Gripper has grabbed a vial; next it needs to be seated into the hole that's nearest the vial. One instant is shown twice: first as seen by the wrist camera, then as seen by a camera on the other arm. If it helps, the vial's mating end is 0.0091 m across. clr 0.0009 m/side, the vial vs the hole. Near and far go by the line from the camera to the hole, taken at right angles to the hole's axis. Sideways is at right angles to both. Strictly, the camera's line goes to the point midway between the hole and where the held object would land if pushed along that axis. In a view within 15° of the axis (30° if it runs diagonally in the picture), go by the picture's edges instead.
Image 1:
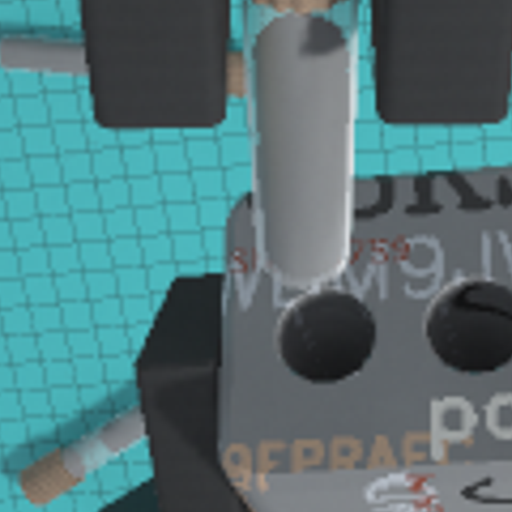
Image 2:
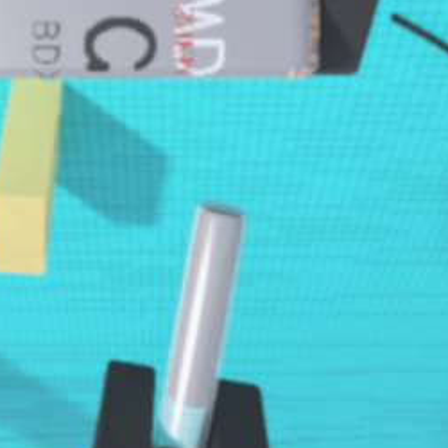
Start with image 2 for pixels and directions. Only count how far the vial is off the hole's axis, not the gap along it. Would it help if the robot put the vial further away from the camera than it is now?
Yes
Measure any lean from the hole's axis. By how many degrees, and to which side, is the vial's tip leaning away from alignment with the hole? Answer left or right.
9.9 degrees, right
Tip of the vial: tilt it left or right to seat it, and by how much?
Left by 9.9°
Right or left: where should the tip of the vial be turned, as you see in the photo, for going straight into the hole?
left
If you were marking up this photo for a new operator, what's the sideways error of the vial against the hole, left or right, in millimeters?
Left, 1.5 mm
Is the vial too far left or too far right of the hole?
left
